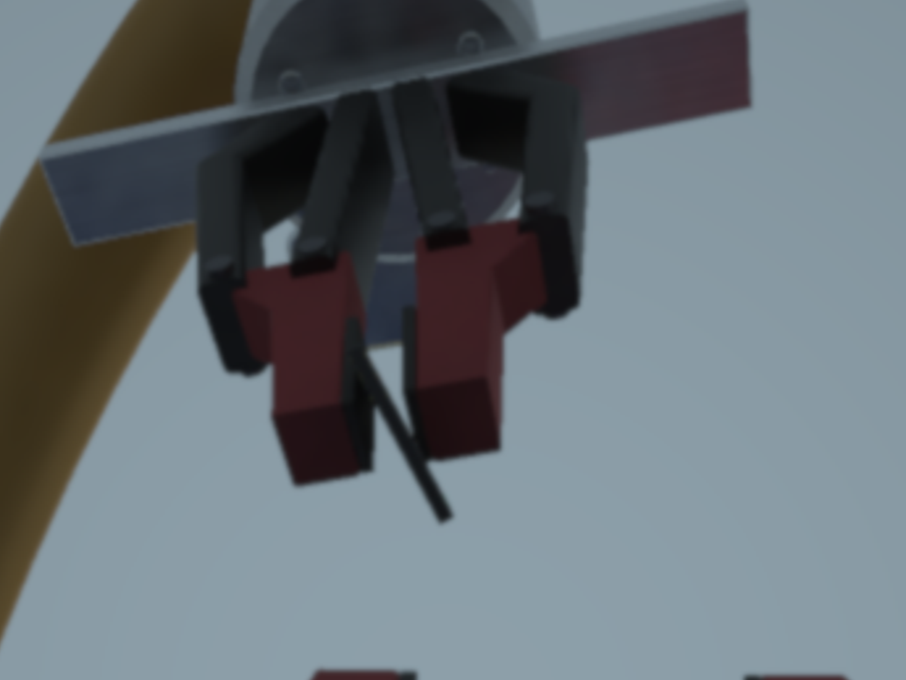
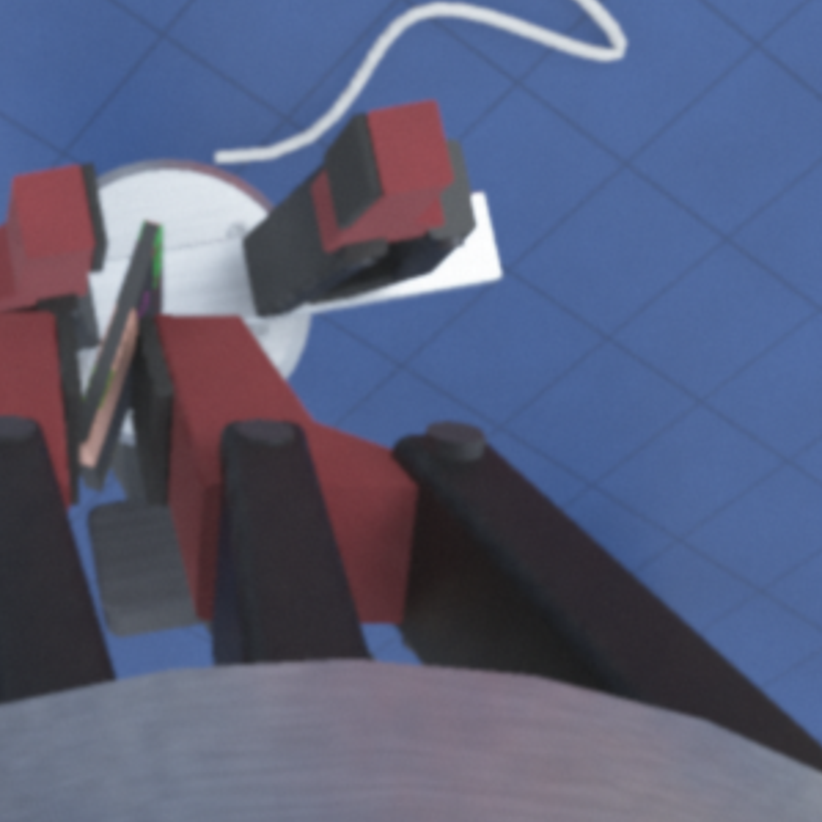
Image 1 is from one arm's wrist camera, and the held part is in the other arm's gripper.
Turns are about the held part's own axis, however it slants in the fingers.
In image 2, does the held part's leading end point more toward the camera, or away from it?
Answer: Away

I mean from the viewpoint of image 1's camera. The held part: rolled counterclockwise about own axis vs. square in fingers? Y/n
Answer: Yes

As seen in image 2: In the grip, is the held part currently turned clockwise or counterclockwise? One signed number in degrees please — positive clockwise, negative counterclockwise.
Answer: +18

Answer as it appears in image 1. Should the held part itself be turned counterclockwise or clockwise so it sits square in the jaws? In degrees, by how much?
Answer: 18° clockwise
